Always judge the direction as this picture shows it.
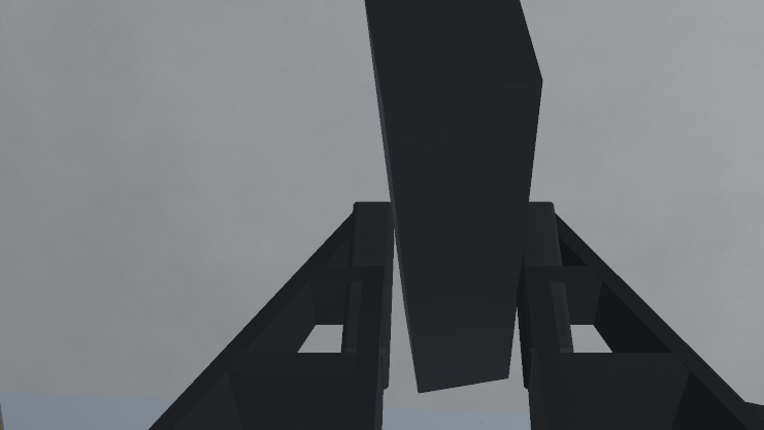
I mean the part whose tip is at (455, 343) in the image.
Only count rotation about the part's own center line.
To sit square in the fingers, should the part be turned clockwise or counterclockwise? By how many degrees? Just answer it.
clockwise, 9°
